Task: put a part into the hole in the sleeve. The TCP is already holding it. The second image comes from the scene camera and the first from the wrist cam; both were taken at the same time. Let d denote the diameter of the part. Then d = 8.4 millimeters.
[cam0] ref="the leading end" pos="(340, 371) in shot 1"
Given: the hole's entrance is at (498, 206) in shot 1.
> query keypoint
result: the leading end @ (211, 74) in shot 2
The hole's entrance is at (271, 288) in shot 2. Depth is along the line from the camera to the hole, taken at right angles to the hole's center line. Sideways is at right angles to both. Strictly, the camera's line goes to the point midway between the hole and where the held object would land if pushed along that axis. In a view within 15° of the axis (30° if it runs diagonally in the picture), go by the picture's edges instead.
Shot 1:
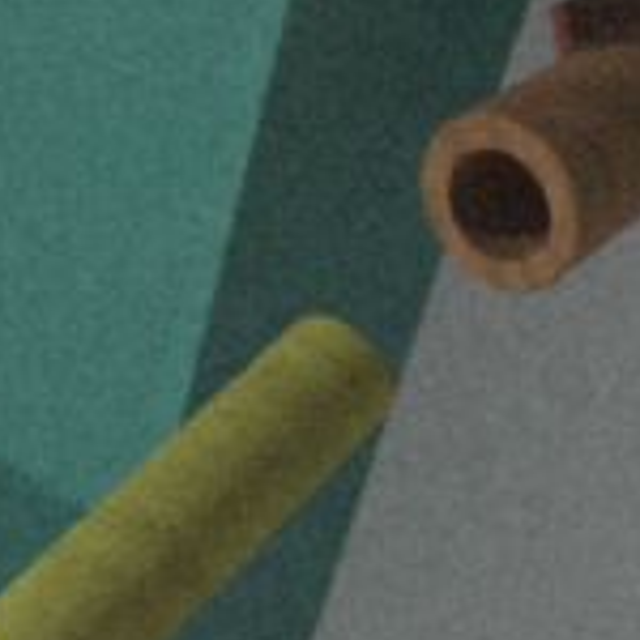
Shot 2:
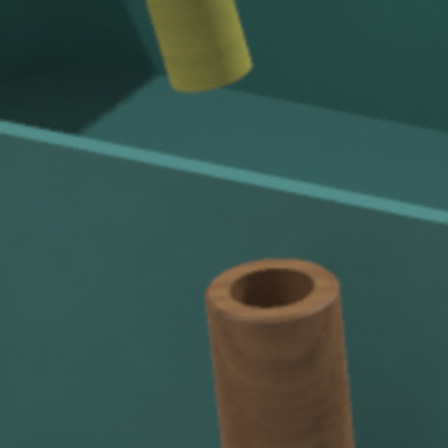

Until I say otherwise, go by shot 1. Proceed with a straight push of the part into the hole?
Not yet. Tilt the part's rear end 6° toward the top of the picture and 8° toward the viewer, pivoting on its leading end. Shift the part 3.2 mm toward the top of the picture and 2.2 mm toward the viewer. Then slide it straight in.
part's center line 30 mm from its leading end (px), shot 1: (75, 628)
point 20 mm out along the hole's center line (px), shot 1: (366, 293)
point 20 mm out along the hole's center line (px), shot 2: (254, 115)
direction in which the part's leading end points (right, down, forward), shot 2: [0.18, 0.86, 0.49]
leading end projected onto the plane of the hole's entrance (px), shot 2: (234, 289)
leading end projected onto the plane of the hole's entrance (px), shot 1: (504, 256)
